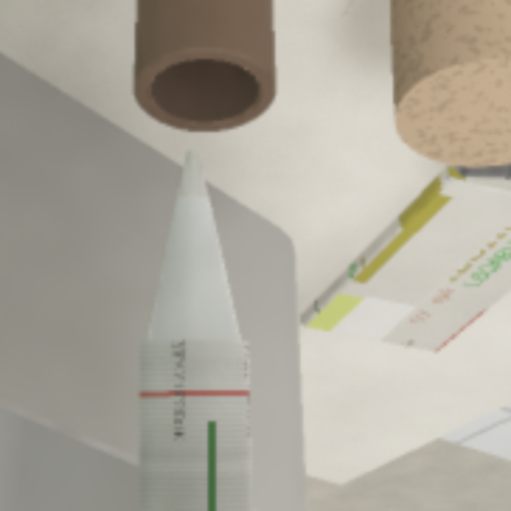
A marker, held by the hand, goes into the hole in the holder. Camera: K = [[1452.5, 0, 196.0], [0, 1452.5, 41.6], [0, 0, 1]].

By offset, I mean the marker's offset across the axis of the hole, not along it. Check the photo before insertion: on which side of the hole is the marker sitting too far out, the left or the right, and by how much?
The left, 1 mm
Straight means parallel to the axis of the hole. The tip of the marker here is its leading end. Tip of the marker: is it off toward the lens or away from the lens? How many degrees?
Toward the lens, 24°
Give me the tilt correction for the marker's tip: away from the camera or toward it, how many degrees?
Away from the camera, 24°
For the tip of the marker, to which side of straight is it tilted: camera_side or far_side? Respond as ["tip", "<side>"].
["tip", "camera_side"]
